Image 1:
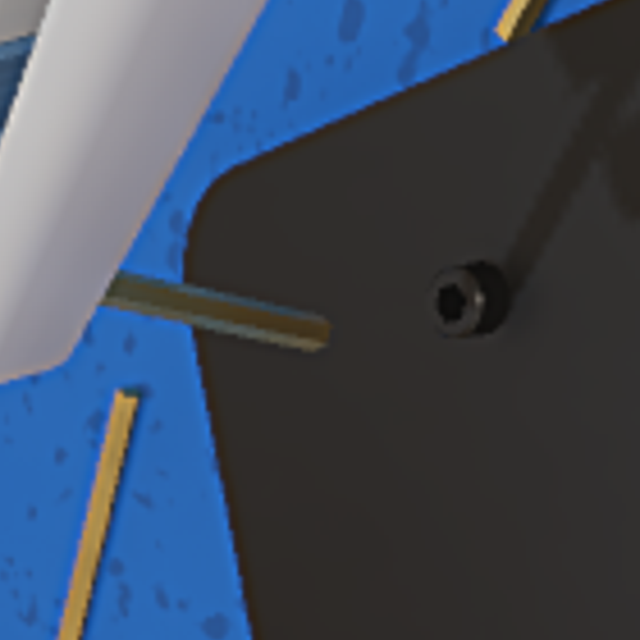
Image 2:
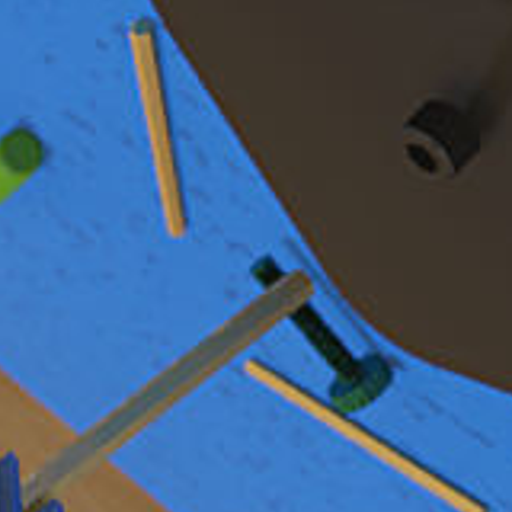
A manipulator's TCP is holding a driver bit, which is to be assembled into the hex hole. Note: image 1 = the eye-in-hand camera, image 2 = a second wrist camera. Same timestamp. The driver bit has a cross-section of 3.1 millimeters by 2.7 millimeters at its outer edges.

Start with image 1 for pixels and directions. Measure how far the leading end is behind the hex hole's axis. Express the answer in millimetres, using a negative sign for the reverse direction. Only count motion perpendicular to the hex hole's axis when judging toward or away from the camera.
1
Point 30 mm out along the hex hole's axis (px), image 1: [181, 347]

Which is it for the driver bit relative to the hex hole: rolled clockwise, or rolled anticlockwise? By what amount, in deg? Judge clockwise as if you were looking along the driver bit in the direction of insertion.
Hard to tell from this view: probably between 9° anticlockwise and 39° anticlockwise. I'd look again from closer, or from another side.
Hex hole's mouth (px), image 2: [421, 158]
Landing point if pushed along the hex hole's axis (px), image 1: [447, 312]
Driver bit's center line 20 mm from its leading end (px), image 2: [143, 407]
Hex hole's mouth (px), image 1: [450, 303]

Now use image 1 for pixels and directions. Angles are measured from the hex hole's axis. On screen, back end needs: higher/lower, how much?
Lower, 15°

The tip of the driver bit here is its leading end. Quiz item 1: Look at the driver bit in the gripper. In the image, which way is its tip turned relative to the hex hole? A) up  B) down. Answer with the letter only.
B
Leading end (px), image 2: [304, 281]

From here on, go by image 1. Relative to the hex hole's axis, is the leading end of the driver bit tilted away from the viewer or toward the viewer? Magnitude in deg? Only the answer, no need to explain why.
Away, 8°
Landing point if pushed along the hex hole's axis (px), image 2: [420, 162]
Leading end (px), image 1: [318, 333]

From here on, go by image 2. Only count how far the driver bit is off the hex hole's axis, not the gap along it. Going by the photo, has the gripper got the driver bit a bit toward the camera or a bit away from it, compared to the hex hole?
A bit away from the camera, 1 mm.
